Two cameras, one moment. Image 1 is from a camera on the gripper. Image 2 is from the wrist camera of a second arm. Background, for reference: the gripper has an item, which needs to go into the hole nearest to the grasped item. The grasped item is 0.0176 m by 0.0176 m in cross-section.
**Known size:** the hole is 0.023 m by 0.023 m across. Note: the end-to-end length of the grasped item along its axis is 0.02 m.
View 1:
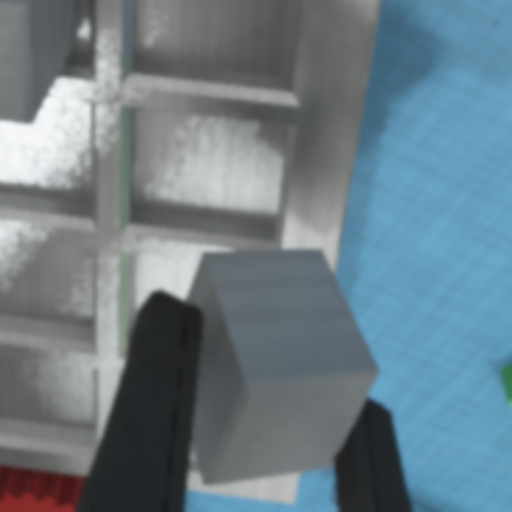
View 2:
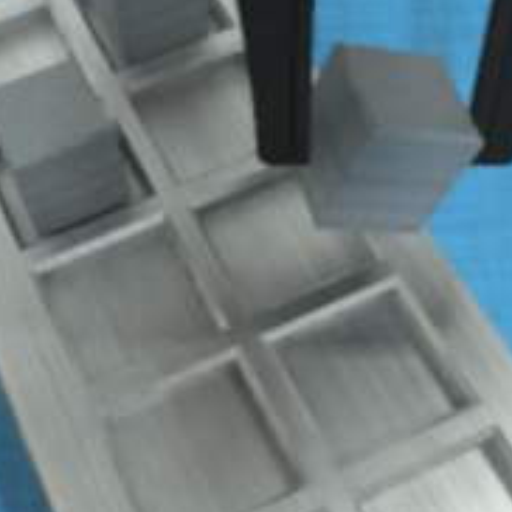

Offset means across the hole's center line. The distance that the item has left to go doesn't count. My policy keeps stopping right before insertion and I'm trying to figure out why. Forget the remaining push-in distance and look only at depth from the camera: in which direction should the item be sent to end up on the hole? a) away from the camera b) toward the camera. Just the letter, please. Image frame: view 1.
b
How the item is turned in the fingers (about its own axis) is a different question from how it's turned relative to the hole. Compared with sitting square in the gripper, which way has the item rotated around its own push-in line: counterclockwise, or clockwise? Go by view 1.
It has rotated counterclockwise, by 16.7 degrees.
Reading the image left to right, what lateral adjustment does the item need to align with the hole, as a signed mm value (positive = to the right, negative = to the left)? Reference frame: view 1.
-8.2 mm
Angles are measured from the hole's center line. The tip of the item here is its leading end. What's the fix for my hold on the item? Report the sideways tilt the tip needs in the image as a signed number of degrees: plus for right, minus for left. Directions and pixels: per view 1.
23.1°
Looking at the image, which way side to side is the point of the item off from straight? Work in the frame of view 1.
Left
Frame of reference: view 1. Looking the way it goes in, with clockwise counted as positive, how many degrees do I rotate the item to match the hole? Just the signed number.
-13.3
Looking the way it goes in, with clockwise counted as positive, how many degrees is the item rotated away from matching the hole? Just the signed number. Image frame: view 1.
+13.3
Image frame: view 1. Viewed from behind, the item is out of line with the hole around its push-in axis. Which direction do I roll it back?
Counterclockwise
